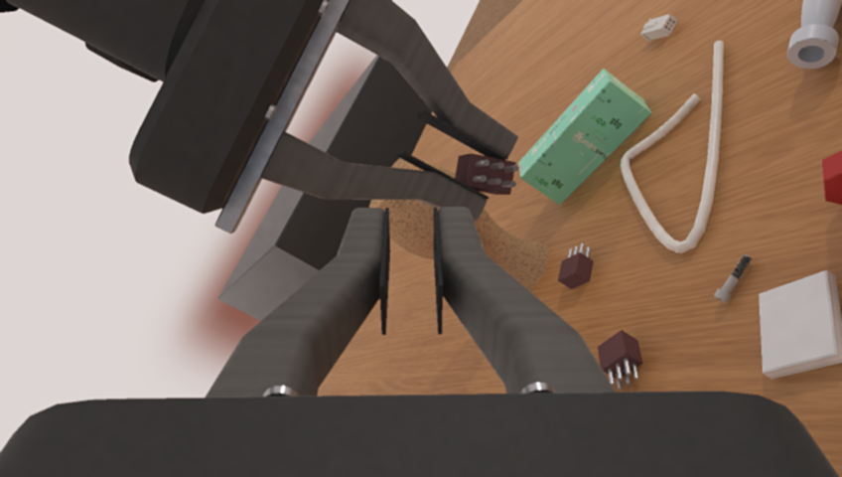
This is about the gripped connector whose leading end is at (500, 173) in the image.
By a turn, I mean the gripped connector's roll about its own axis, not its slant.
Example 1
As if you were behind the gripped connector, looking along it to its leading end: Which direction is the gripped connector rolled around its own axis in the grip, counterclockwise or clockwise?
clockwise

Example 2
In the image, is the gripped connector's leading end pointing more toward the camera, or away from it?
toward
